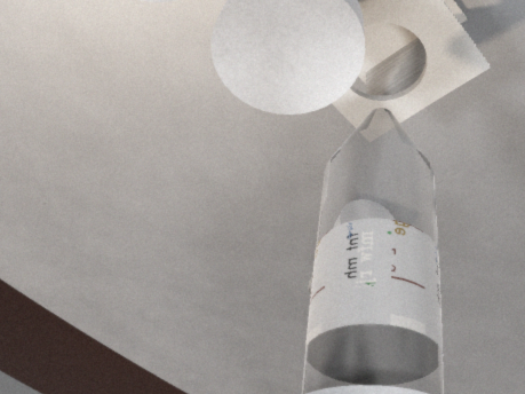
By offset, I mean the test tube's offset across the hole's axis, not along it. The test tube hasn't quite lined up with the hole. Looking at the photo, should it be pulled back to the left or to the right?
It should be pulled back to the right.

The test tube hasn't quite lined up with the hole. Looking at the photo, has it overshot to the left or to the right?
It has overshot to the left.

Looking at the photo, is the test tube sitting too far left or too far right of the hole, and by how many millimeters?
Too far left, 2.3 mm

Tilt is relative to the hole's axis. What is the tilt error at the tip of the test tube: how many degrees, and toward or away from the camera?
8° toward the camera

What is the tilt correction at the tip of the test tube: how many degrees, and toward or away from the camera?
8° away from the camera

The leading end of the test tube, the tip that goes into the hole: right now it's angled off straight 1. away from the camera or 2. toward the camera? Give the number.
2

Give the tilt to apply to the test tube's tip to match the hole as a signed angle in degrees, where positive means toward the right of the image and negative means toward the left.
-4°

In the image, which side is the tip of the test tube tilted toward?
Right

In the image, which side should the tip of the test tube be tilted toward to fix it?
Left

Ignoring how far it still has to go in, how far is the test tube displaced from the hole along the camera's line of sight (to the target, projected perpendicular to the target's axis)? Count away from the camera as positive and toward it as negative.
+1.9 mm

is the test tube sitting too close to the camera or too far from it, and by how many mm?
too far from the camera, 1.9 mm
